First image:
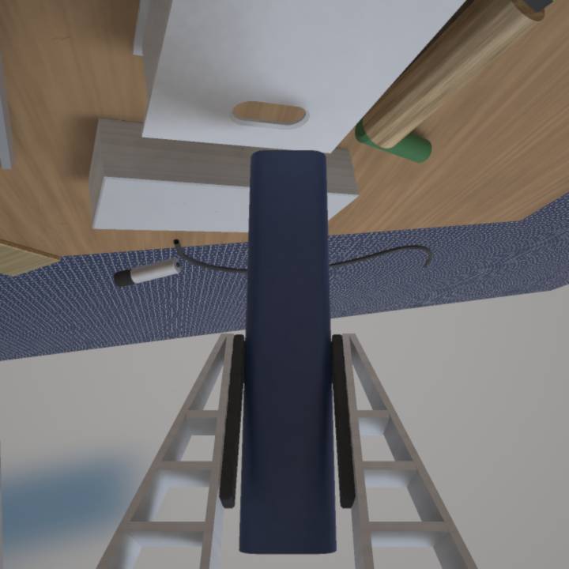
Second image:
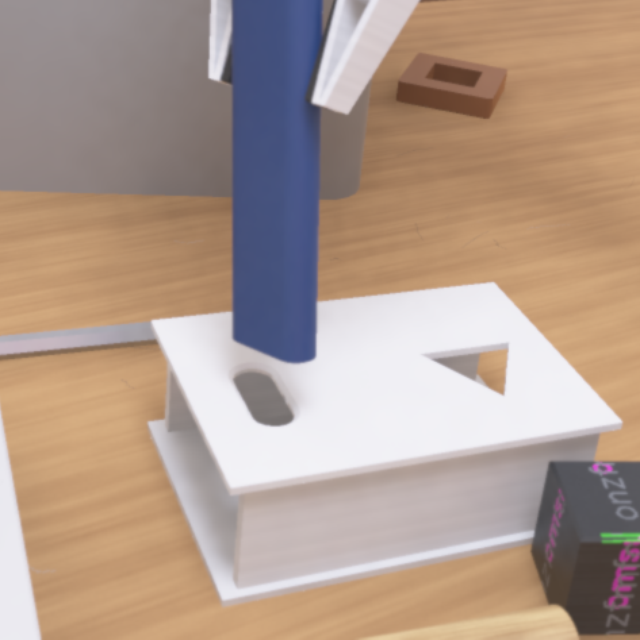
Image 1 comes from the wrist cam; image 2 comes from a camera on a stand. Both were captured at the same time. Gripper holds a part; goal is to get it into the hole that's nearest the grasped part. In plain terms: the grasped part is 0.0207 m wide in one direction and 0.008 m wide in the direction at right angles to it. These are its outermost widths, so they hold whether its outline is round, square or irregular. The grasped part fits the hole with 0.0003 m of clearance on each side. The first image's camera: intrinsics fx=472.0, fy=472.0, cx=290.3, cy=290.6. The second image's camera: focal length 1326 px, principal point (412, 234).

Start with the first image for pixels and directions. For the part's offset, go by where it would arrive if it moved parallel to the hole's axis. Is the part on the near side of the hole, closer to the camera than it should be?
No
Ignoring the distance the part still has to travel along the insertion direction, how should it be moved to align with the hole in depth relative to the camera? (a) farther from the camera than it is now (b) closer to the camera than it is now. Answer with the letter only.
b
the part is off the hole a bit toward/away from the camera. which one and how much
away, 1.2 mm
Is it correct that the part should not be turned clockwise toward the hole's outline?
No
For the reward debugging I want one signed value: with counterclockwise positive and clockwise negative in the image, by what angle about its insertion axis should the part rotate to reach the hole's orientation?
-24°
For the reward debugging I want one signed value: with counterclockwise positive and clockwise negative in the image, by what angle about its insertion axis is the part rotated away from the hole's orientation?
24°
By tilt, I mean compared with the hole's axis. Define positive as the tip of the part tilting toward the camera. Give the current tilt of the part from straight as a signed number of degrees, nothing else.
-5
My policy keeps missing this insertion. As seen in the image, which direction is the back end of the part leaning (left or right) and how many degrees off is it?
Left, 9 degrees
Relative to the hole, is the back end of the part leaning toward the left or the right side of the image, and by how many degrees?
Toward the left side, 9 degrees
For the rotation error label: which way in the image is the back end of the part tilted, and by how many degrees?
Left, 9°
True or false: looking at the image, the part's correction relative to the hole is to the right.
False
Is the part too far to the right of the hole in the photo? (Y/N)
Y
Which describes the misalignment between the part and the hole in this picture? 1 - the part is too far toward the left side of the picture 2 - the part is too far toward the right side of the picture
2
